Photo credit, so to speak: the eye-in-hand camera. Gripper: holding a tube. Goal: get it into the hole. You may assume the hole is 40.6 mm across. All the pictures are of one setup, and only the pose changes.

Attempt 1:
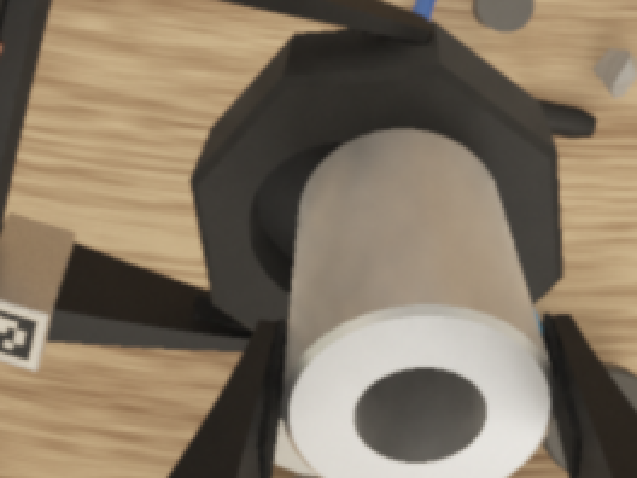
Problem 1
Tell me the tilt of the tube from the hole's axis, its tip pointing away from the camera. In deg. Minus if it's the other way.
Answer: 0
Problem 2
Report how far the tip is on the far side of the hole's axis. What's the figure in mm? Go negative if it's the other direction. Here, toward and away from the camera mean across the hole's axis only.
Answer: -8.7

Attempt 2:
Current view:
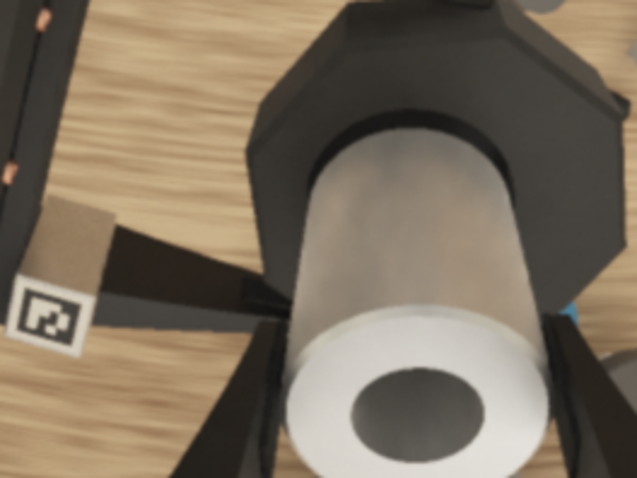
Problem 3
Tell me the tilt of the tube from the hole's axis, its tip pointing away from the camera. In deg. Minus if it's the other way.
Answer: 0
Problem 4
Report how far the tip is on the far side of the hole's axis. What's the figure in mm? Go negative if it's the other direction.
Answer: 0.1

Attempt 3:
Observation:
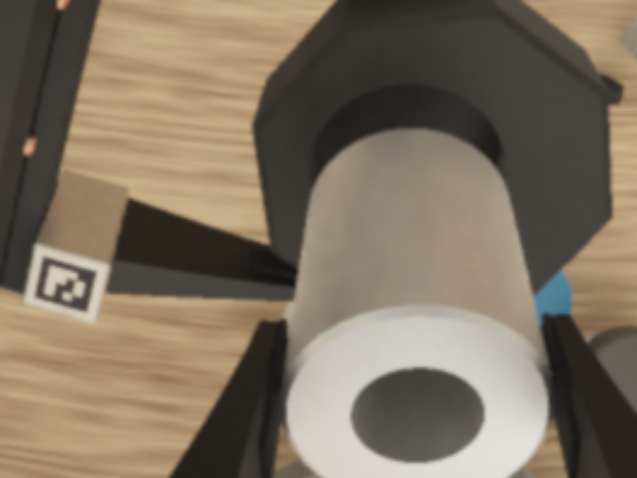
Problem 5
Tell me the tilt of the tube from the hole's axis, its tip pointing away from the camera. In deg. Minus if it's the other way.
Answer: 0
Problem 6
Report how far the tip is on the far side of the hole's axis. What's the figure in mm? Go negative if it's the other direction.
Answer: 0.0

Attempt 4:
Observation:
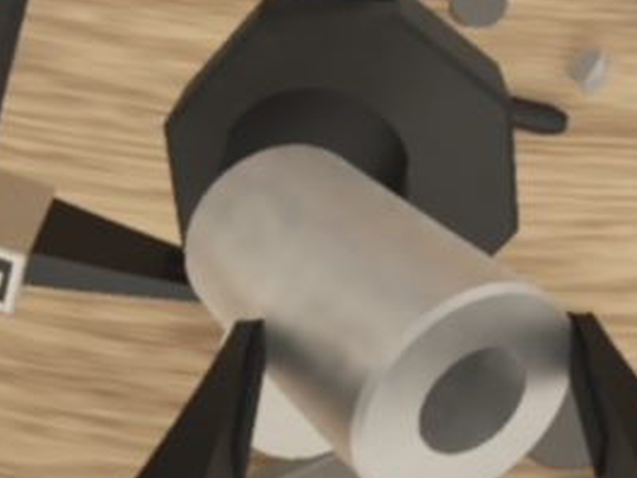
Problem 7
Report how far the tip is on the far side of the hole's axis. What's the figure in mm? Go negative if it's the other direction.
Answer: 0.9
